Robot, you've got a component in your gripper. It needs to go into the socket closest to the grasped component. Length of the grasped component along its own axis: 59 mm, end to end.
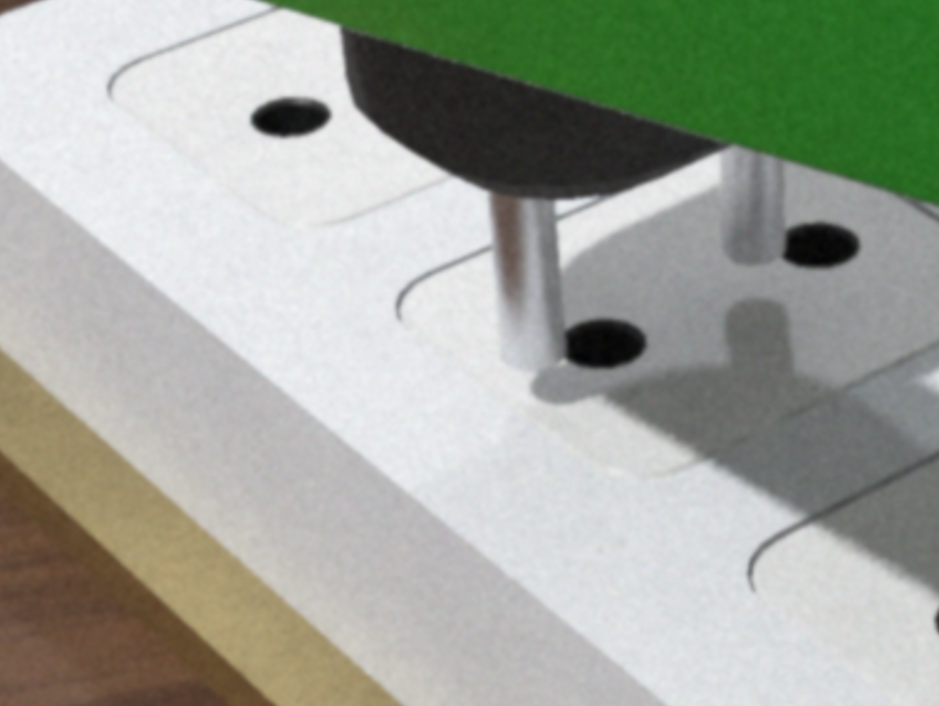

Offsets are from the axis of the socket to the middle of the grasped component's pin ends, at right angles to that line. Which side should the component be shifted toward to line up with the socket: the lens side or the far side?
the far side
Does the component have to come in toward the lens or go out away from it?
out
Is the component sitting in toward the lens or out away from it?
in
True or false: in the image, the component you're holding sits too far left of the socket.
True
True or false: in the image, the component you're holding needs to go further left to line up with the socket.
False
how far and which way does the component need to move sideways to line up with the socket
5 mm right
